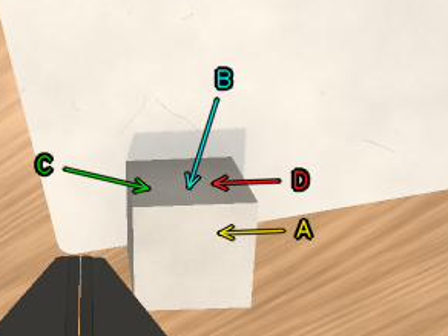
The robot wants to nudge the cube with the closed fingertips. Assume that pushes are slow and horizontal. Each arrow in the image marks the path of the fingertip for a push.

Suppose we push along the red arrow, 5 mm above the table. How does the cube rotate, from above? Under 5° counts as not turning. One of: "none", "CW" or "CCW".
CCW

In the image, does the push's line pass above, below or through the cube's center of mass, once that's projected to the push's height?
Above it

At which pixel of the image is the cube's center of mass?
[185, 230]

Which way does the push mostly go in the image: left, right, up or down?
left

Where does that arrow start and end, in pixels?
From [278, 180] to [214, 183]
